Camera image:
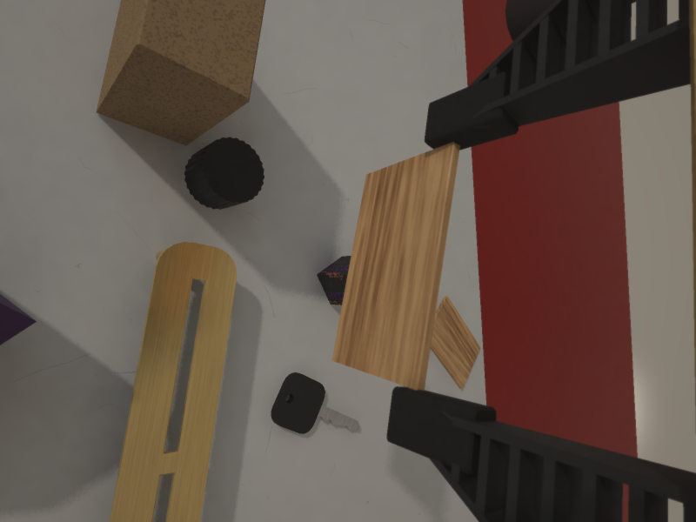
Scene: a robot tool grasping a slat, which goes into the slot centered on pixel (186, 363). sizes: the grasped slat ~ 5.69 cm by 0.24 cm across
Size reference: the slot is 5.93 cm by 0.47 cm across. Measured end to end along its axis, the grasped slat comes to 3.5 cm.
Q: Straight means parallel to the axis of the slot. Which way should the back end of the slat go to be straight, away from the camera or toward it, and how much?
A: Away from the camera, 8.3 degrees.
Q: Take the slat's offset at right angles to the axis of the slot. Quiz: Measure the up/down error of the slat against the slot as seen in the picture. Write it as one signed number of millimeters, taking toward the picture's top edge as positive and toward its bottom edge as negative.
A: +39.3 mm
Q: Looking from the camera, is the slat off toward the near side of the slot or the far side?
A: Far side
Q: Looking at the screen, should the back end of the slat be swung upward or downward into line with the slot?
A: upward
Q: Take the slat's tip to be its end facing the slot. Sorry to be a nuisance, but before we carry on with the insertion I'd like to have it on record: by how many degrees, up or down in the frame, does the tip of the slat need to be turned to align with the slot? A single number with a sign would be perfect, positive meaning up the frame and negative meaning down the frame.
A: -1.7°
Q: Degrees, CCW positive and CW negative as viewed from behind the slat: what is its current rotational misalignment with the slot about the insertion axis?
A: -4.0°
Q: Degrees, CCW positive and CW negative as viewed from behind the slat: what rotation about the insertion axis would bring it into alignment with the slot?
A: 4.0°
